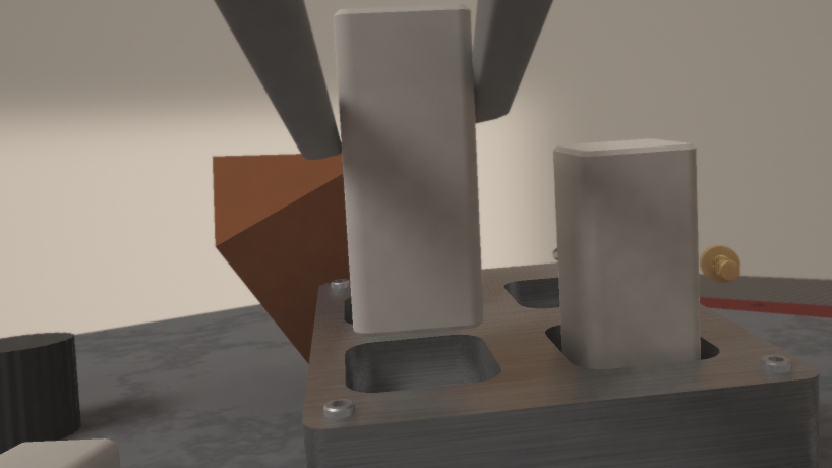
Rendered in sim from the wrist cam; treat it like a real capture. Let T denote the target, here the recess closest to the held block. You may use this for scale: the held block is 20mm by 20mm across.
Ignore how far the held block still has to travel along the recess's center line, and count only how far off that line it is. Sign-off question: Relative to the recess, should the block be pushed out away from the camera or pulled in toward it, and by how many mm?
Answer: Out away from the camera, 9.4 mm
